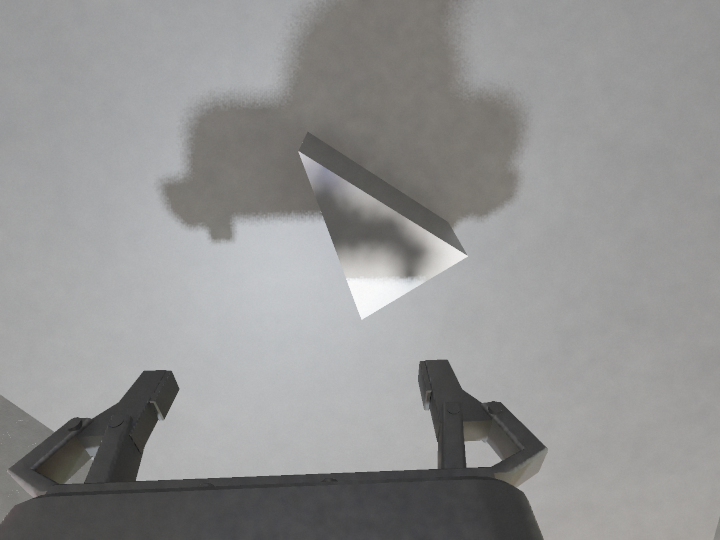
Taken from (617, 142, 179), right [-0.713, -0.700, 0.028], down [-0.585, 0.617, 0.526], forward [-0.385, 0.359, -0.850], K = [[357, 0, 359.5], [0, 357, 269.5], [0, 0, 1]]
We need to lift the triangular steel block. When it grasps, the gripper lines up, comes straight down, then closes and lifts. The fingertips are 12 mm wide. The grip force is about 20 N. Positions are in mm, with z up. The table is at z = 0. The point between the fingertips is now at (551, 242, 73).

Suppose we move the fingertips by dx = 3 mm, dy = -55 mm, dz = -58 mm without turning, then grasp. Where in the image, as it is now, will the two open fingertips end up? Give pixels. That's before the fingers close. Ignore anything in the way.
(275, 231) and (478, 224)

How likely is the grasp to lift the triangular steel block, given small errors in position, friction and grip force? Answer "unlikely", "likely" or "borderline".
borderline
